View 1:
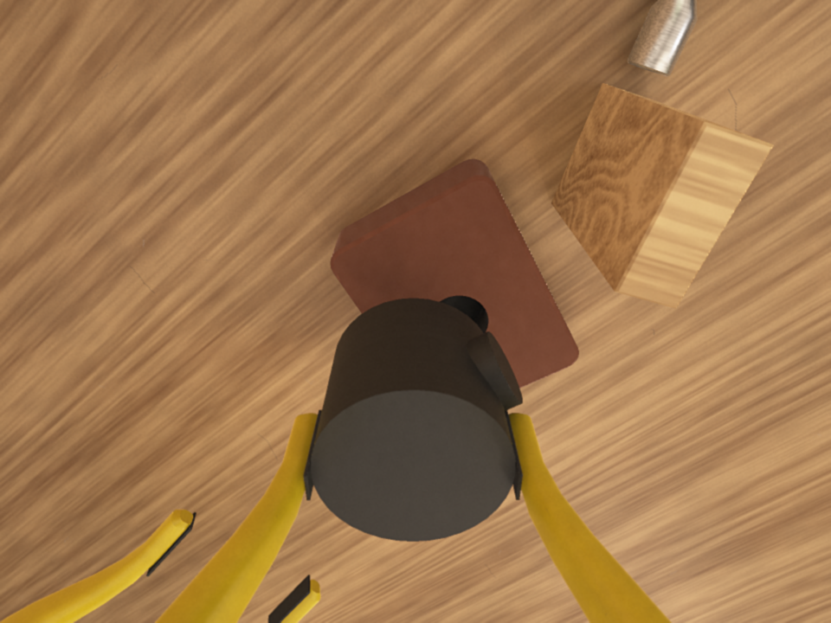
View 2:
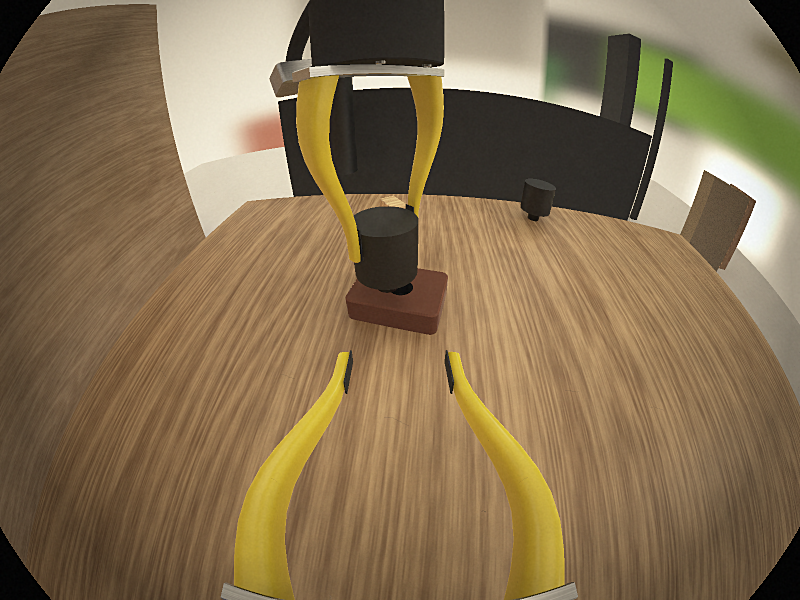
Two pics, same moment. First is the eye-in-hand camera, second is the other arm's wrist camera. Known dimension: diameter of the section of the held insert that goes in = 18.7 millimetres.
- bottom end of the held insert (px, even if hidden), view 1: (413, 340)
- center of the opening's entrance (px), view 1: (458, 322)
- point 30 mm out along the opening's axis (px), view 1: (465, 372)
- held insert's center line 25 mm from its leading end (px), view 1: (413, 386)
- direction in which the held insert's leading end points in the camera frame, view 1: [0.00, -0.48, 0.88]
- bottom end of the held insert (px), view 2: (387, 285)
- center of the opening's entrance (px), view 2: (400, 287)
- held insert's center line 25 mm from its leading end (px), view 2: (385, 260)
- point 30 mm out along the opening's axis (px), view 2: (400, 258)
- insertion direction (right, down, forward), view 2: [0.02, 0.74, 0.67]
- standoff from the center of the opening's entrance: 11.3 mm
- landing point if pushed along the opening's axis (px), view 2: (387, 296)
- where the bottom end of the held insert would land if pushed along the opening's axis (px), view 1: (413, 323)
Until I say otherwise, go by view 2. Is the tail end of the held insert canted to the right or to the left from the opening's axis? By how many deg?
0°
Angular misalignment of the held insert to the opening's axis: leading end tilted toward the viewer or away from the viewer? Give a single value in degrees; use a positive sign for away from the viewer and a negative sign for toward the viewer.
0
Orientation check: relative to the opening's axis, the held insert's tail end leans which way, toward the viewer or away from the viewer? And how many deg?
0°
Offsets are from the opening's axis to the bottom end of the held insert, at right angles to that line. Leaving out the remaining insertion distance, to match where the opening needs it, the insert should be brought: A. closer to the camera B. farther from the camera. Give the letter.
B
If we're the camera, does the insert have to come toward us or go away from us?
away from us
